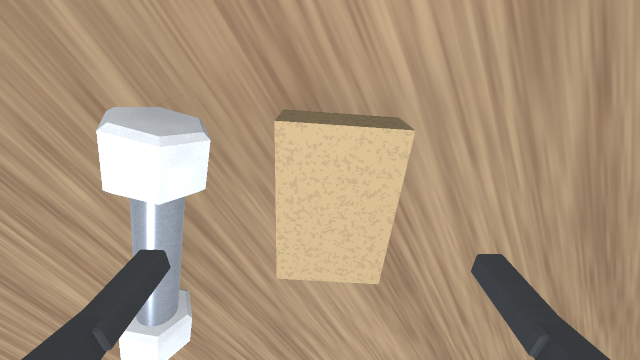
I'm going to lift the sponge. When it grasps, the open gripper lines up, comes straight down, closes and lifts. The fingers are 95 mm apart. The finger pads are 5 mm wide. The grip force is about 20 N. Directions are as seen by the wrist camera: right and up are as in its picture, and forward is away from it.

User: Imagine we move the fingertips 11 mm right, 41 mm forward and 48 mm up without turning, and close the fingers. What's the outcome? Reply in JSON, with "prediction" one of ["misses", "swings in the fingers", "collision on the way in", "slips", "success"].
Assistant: {"prediction": "success"}
